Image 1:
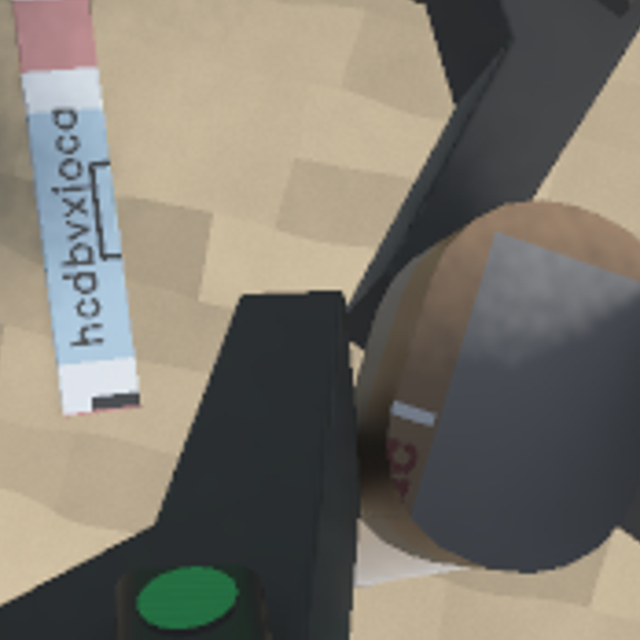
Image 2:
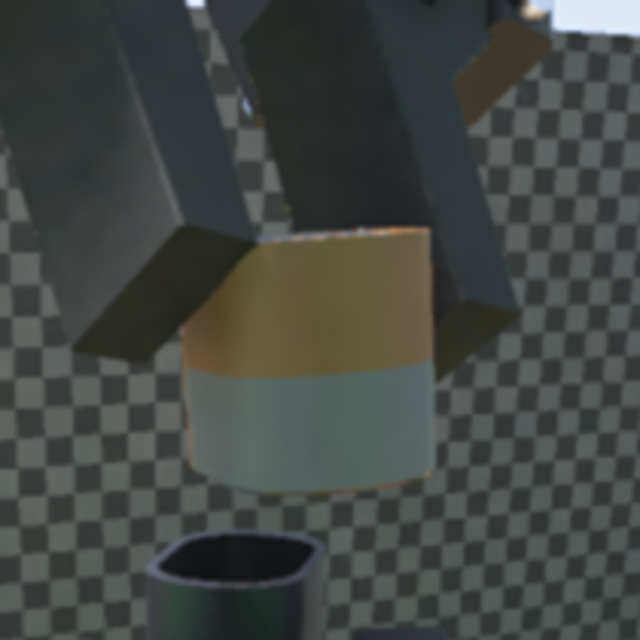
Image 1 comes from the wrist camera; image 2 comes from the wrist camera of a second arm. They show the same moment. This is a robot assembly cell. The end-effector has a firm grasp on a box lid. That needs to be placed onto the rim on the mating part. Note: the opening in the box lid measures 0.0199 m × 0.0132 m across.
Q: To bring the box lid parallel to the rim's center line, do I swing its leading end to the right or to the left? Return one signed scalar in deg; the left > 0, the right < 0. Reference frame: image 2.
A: +4.9
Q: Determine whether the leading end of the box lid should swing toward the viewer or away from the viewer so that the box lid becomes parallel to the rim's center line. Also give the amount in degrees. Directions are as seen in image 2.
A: Away, 0.5°
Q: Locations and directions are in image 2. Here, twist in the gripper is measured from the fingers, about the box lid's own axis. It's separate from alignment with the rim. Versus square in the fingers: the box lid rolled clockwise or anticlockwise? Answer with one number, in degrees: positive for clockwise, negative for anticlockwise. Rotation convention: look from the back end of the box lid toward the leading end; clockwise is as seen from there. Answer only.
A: +19.4
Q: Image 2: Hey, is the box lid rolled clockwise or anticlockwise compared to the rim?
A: Anticlockwise
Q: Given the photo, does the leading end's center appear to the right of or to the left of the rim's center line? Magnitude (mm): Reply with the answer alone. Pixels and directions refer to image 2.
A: Right, 5.4 mm
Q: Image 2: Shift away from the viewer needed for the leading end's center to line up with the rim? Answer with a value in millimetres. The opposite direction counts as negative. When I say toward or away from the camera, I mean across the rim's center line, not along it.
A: -5.5
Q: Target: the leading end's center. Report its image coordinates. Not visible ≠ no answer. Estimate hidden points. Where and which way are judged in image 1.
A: (468, 402)
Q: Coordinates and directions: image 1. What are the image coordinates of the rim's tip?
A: (554, 396)
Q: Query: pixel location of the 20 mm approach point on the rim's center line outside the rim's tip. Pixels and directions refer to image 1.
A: (623, 358)
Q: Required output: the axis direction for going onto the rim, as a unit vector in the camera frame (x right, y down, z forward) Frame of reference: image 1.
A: [-0.22, 0.12, 0.97]
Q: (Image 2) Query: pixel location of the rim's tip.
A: (238, 556)
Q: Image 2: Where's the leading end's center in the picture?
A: (310, 469)
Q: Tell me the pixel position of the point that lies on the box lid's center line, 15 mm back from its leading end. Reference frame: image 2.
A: (299, 270)
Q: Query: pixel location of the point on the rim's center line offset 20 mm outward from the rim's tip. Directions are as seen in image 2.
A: (242, 284)
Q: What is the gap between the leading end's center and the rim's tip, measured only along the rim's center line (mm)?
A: 5.8 mm
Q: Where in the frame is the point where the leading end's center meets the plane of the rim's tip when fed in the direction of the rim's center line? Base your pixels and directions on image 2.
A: (308, 542)
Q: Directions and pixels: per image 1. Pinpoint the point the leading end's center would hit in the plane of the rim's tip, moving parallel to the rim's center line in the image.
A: (454, 411)
